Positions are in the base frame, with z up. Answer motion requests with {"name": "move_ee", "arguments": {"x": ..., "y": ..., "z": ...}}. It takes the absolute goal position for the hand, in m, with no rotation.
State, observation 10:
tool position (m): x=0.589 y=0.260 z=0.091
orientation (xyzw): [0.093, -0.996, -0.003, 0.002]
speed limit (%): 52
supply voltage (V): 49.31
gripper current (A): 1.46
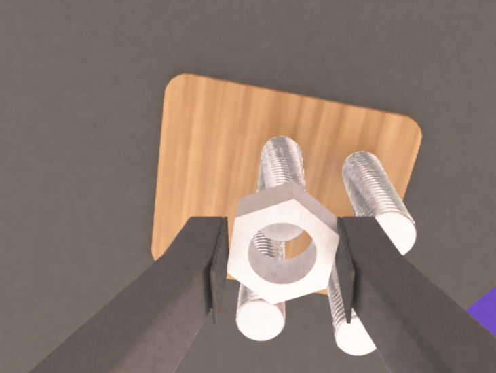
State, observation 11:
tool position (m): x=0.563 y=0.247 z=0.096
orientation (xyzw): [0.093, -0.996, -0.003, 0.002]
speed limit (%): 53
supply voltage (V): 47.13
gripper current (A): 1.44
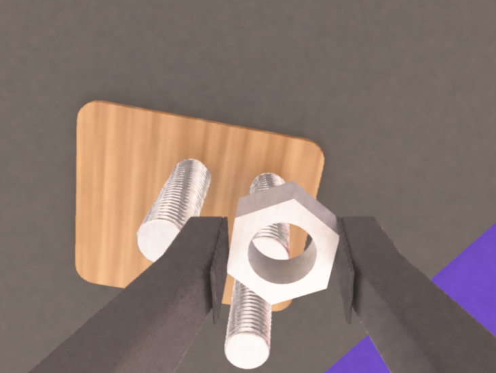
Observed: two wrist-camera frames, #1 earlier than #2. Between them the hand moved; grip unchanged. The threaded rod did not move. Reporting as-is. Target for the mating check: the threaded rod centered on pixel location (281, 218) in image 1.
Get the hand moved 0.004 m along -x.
{"name": "move_ee", "arguments": {"x": 0.559, "y": 0.247, "z": 0.096}}
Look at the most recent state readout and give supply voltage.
47.13 V
